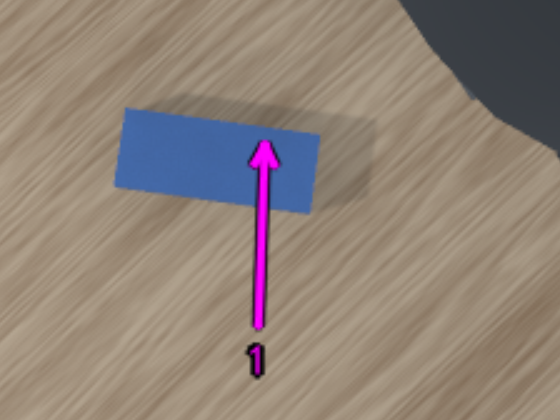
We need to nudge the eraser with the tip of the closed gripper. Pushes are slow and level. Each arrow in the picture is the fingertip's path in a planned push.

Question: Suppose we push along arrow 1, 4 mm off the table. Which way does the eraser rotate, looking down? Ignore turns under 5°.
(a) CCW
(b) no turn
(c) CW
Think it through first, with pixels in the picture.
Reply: The push goes from (258, 325) to (265, 144).
In the picture, it goes mostly up.
The center of mass is at (217, 161).
The push's line passes right of the center of mass.
Pushing up, right of the center of mass, turns it counterclockwise.
Answer: a
